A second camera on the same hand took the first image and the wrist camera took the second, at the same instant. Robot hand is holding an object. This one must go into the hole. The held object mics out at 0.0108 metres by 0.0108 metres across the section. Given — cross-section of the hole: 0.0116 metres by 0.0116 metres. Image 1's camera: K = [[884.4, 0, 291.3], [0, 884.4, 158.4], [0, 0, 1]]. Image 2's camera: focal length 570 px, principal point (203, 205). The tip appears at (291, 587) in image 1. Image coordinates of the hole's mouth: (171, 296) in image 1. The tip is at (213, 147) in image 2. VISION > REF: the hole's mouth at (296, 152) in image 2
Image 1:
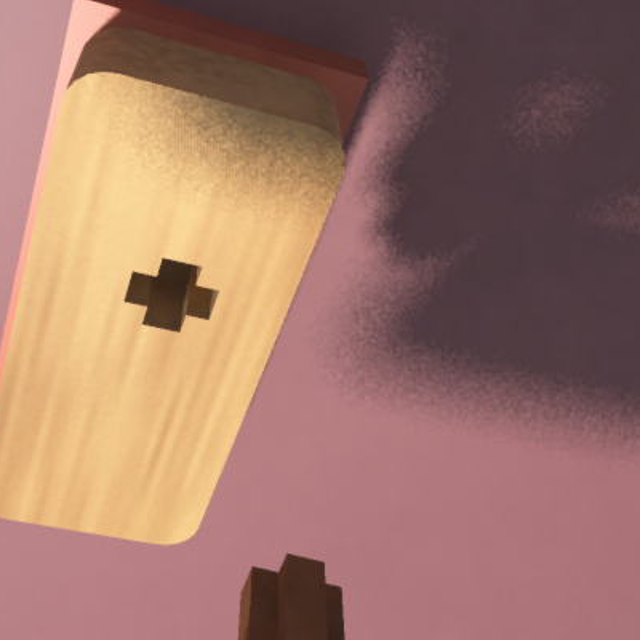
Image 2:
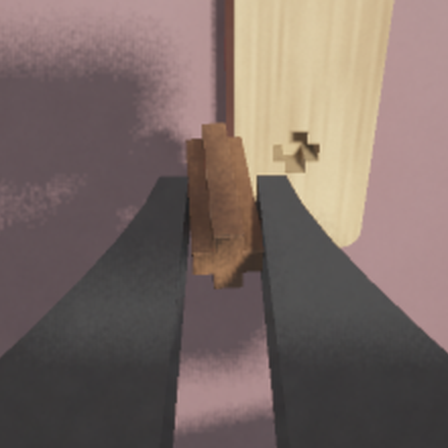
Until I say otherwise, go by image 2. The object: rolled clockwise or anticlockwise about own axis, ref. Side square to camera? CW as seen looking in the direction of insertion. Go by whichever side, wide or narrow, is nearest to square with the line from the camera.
Clockwise

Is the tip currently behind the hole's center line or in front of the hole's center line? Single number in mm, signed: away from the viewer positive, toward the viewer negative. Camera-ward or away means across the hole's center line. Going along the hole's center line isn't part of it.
-18.1

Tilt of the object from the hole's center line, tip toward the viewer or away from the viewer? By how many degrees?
6° toward

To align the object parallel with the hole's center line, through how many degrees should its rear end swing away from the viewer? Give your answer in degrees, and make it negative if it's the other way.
-6

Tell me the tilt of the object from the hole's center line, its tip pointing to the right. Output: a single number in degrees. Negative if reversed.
-4

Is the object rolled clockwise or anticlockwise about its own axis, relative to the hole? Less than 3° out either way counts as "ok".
ok
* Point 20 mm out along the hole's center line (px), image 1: (158, 411)
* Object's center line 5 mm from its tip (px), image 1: (291, 625)
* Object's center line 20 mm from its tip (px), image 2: (221, 207)
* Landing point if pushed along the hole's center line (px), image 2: (214, 95)
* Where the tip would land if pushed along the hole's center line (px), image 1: (283, 406)
